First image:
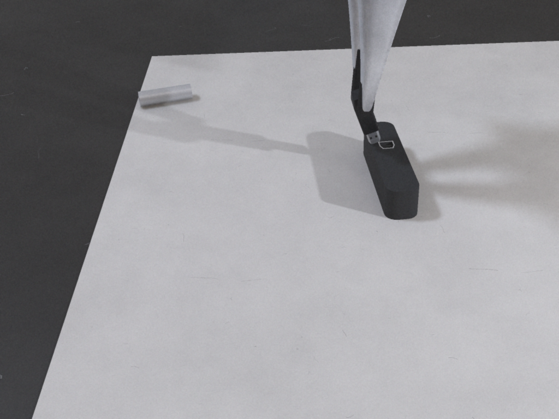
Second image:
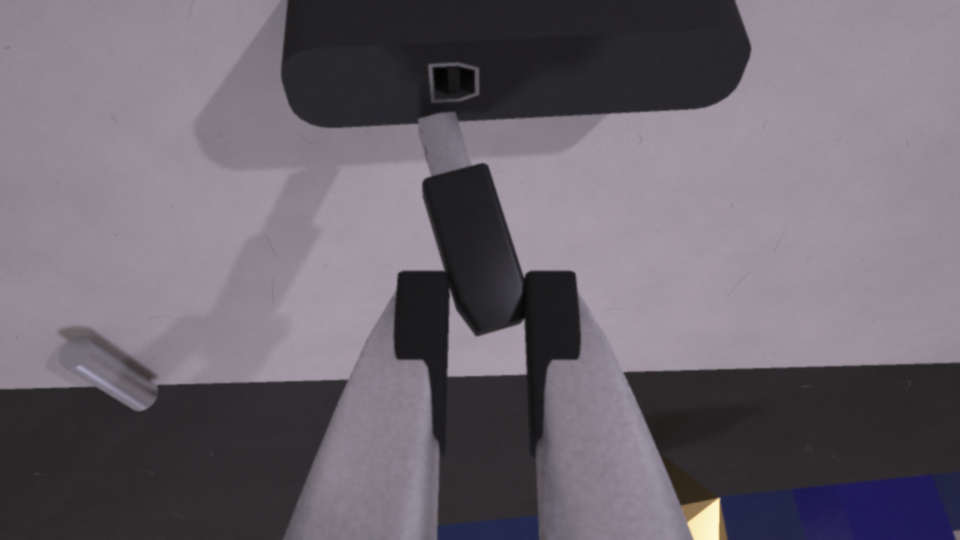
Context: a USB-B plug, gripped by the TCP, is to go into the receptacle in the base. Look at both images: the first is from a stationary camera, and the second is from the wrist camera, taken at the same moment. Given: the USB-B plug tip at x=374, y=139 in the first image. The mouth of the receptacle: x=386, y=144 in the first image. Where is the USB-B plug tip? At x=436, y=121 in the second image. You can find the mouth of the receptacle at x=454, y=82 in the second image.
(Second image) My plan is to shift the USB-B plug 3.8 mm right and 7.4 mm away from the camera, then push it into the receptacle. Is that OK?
No. That move goes the wrong way. Swing the USB-B plug's tail end 13.0 degrees left and 19.3 degrees toward the camera, pivoting on its tip. Shift the USB-B plug 3.8 mm right and 7.4 mm toward the camera. Then slide it straight in.

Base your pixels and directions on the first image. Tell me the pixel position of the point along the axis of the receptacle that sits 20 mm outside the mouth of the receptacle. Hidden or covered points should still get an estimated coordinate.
x=388, y=117

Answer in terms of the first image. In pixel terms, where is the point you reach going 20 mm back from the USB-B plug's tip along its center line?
x=366, y=118

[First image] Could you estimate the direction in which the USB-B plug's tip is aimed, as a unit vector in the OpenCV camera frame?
[0.34, 0.60, 0.73]

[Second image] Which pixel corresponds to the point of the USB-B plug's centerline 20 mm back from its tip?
x=465, y=217

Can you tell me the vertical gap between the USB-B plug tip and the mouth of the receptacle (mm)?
2.7

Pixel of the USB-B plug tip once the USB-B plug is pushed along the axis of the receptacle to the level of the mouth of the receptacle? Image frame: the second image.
x=435, y=111

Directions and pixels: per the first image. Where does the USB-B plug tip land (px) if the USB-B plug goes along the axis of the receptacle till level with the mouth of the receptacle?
x=374, y=142

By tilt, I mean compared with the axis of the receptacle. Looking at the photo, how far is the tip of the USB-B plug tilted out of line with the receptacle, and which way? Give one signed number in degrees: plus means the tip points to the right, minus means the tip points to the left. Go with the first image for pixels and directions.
15.4°
